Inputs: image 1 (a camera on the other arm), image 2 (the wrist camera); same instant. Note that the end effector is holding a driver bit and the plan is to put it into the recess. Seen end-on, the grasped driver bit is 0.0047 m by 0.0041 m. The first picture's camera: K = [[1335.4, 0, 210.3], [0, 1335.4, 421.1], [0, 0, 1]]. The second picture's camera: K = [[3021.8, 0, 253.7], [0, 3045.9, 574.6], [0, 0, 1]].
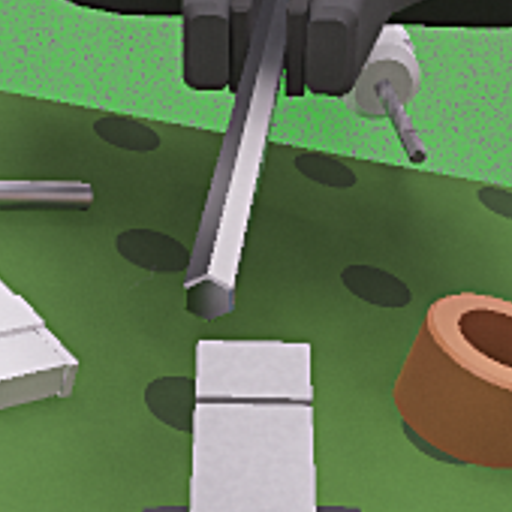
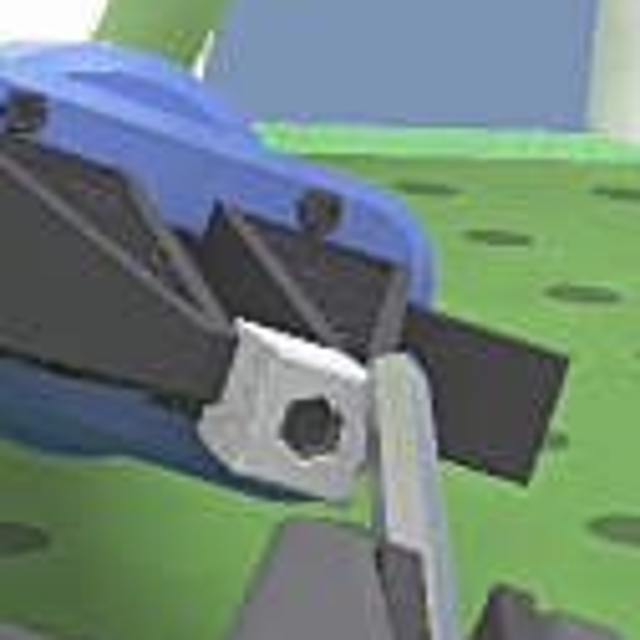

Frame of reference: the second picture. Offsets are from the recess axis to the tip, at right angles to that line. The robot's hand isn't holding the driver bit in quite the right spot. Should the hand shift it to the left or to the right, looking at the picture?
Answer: It should shift it to the left.

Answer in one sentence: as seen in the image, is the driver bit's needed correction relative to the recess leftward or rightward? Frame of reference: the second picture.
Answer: Its needed correction is leftward.

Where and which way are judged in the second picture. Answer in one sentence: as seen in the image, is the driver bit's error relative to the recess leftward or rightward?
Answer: Its error is rightward.

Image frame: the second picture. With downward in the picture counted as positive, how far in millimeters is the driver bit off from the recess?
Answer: -4 mm

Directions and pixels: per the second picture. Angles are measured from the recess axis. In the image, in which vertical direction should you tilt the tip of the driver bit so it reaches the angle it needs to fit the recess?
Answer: Down

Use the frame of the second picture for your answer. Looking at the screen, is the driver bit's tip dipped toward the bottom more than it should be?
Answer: No

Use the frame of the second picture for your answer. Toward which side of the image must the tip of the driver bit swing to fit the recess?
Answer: Left

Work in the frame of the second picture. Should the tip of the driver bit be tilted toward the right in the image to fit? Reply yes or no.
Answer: no
